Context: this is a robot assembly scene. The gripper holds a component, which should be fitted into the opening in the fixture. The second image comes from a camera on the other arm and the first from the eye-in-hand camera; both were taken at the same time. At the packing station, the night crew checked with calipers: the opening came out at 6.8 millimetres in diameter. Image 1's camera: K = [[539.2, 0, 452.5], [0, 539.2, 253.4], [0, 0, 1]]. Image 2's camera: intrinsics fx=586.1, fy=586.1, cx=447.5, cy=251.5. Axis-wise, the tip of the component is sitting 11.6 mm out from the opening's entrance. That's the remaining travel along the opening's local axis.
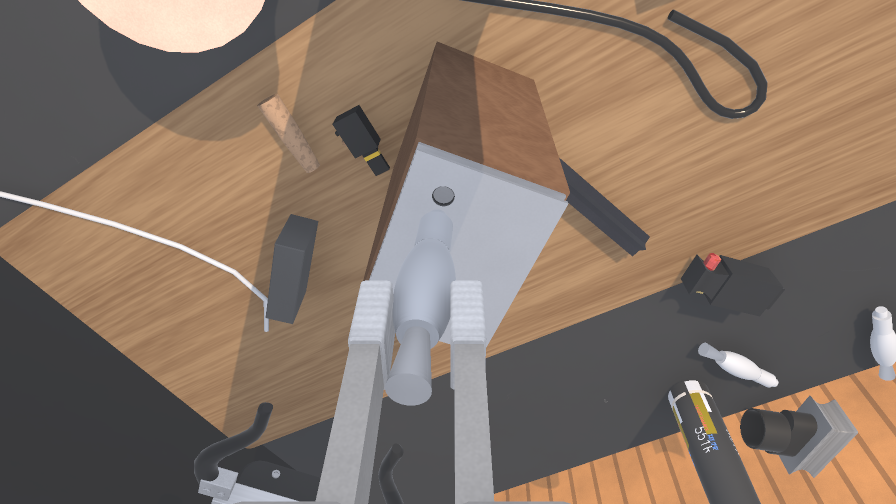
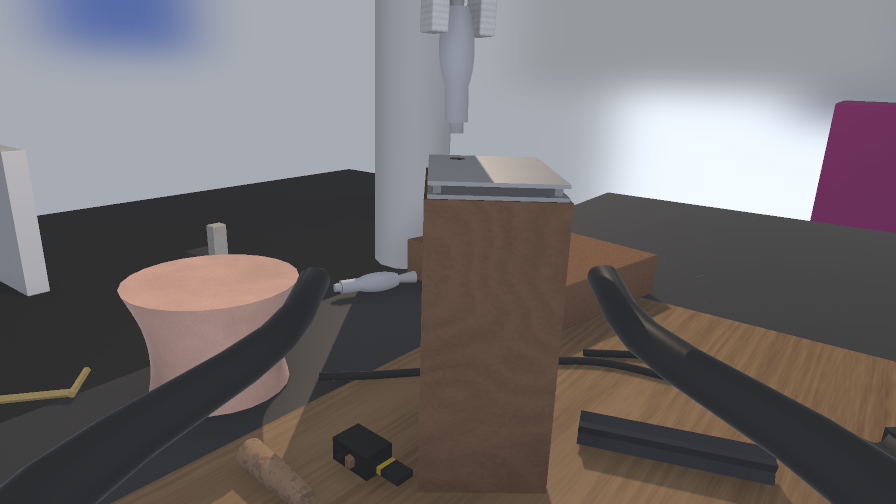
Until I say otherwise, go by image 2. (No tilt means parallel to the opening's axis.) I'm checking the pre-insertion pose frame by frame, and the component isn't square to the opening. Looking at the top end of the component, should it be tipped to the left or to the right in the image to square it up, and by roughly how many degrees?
To the right, about 2°

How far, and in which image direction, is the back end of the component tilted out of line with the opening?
2° to the left

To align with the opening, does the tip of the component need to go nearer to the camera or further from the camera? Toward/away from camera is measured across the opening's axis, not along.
Further

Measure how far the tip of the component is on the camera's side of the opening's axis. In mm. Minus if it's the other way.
2
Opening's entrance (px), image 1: (443, 196)
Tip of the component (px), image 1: (437, 217)
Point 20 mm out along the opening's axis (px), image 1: (440, 229)
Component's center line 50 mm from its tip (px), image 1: (418, 328)
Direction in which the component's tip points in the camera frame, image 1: [0.06, -0.57, 0.82]
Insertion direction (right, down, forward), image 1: [0.03, -0.57, 0.82]
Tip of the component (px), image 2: (456, 132)
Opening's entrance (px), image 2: (457, 158)
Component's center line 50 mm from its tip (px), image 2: (456, 12)
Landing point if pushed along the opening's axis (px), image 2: (455, 159)
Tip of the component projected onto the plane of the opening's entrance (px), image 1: (439, 199)
